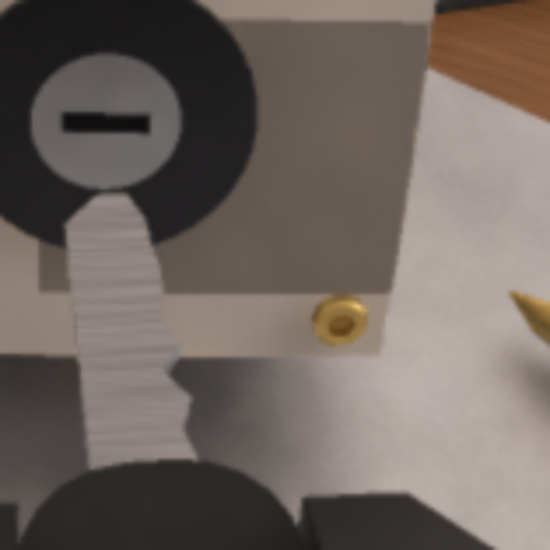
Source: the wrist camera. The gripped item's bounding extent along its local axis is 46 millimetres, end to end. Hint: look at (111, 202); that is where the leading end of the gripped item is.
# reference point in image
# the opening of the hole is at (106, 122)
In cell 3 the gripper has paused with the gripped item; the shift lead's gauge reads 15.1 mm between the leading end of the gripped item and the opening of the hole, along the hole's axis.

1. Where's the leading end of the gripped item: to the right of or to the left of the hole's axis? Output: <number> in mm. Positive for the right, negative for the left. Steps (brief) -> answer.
Tip at (111, 202), hole at (106, 122)
Gap along the axis ≈ 15.1 mm
Pushed straight in, it lands at (106, 124)
Its miss has a component of 0.1 px to the right
Scale that way ≈ 10.53 px/mm
Offset = 0.1 / 10.53 = 0.0 mm
=> 0.0

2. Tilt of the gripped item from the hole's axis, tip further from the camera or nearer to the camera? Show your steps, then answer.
Tip at (111, 202)
30 mm back along its center line: (153, 509)
If it were straight, that would be at (124, 423)
The difference has a component of 102.6 px further from the camera
At about 10.85 px/mm, that's 102.6 / 10.85 = 9.5 mm
Its tail end leans asin(9.5 / 30) = 18° that way, so its tip points nearer to the camera
=> nearer

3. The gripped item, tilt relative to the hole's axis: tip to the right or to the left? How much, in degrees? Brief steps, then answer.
Tip at (111, 202)
30 mm back along its center line: (153, 509)
If it were straight, that would be at (124, 423)
The difference has a component of 24.9 px to the right
At about 14.78 px/mm, that's 24.9 / 14.78 = 1.7 mm
Its tail end leans asin(1.7 / 30) = 3° that way, so its tip points to the left
=> left, 3 degrees
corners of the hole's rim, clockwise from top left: (61, 111), (151, 113), (150, 133), (60, 131)
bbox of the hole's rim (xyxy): [60, 111, 151, 133]
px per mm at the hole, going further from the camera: 9.4
